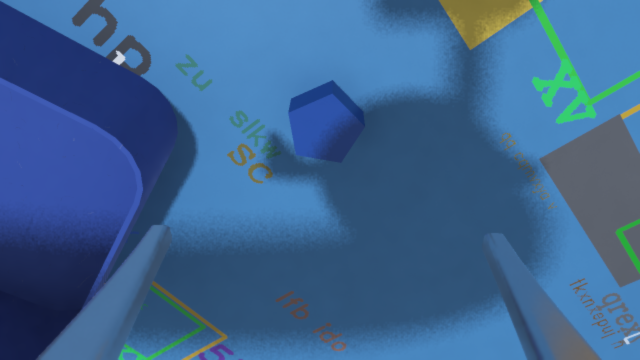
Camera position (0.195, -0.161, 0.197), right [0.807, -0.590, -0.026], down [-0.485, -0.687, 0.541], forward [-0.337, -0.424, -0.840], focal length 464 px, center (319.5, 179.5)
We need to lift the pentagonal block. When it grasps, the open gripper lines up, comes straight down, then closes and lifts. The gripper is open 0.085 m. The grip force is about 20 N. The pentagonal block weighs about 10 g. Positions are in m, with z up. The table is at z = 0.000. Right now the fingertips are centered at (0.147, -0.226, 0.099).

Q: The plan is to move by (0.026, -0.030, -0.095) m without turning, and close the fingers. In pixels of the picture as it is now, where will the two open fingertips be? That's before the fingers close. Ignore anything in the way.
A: (320, 116) and (509, 120)

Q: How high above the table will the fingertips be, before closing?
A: 0.004 m

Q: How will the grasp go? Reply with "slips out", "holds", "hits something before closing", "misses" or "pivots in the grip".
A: hits something before closing
